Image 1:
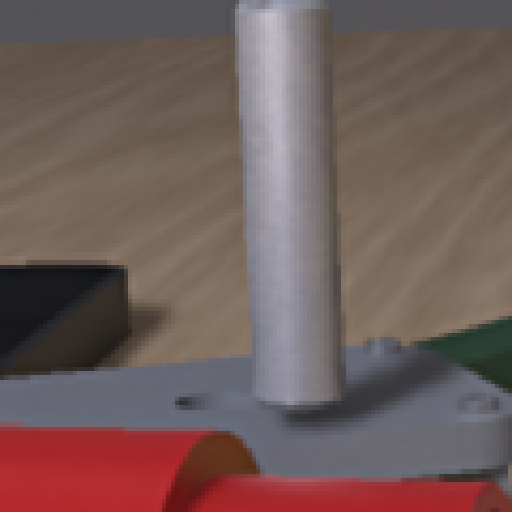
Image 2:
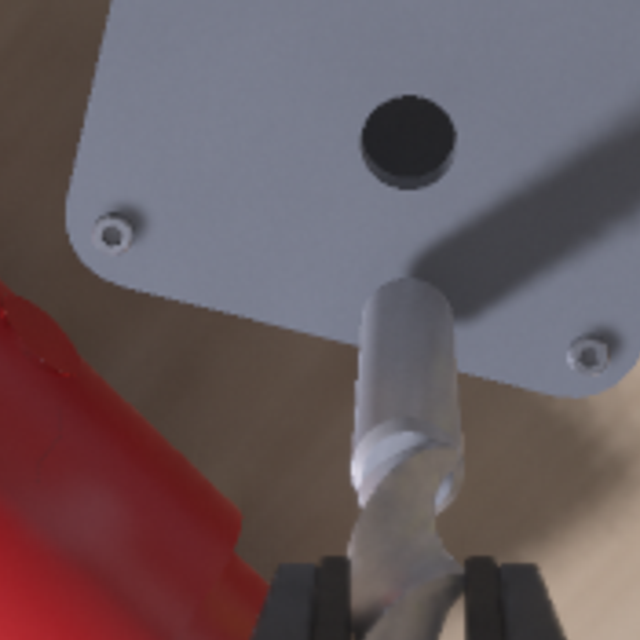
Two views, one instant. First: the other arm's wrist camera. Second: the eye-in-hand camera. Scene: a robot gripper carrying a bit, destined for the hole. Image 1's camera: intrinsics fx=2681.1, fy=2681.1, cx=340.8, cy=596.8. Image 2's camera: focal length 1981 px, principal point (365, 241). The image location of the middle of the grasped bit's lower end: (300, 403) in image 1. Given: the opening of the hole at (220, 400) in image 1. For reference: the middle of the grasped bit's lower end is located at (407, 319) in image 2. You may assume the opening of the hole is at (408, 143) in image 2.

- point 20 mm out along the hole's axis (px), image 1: (210, 218)
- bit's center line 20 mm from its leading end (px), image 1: (291, 211)
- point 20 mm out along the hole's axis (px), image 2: (409, 192)
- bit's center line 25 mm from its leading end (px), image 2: (407, 405)
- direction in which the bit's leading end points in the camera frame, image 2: [0.02, -0.28, 0.96]
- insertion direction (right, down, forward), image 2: [0.02, -0.28, 0.96]
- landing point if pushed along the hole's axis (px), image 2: (407, 311)
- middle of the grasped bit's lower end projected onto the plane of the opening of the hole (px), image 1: (301, 428)
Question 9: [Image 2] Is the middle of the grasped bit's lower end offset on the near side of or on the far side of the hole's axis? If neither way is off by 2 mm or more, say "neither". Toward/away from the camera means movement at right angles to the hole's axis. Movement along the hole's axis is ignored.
far side
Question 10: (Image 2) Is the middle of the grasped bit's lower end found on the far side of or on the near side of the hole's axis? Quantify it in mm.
far side, 18.1 mm
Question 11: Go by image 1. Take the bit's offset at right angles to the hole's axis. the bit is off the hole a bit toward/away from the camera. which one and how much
toward, 16.0 mm
